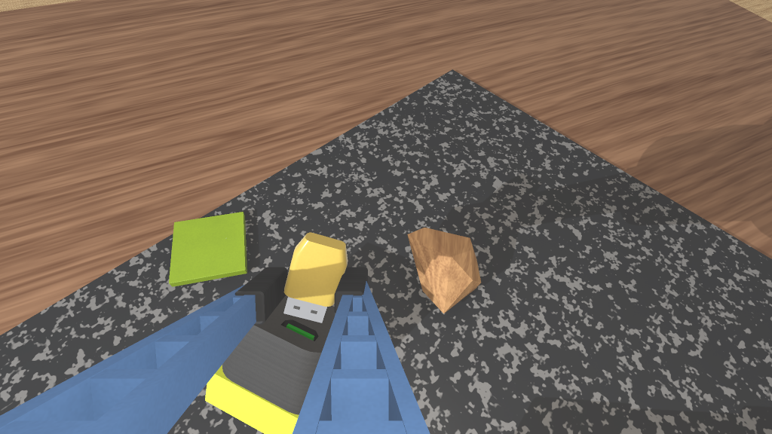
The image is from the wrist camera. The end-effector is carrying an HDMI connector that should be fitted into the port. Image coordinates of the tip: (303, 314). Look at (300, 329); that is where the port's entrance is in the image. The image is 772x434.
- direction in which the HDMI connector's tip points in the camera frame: [-0.31, 0.85, 0.43]
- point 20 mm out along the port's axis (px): (310, 285)
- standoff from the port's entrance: 7.0 mm
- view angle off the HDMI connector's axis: 48 degrees
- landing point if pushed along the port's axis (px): (300, 329)
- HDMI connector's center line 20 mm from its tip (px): (316, 270)
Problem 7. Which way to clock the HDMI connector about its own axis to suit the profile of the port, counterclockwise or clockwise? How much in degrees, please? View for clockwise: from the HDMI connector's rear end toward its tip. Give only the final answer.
20 degrees clockwise
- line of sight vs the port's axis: 47 degrees
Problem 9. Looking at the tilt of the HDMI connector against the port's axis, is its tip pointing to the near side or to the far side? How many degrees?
1 degree to the far side
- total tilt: 4 degrees
